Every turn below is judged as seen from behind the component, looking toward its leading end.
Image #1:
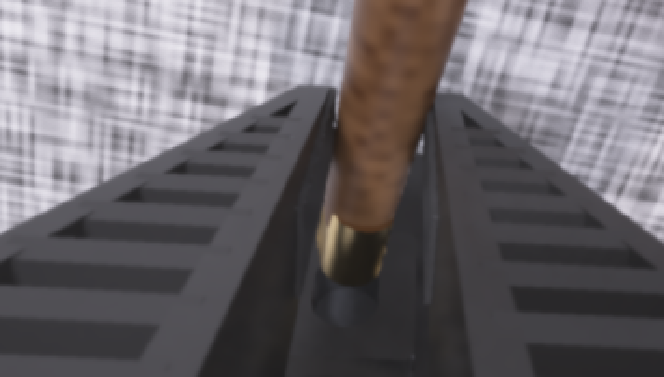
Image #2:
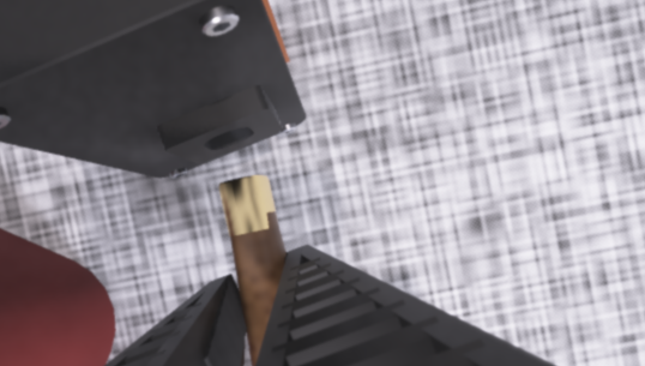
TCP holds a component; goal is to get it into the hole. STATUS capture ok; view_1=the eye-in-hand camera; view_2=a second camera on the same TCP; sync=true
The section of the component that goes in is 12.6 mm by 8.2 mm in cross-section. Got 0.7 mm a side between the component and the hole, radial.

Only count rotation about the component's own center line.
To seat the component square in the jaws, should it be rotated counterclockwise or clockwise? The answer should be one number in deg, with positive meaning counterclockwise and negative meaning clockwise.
-12

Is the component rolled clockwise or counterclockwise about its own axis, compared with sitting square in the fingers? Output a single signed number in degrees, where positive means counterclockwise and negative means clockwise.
+12
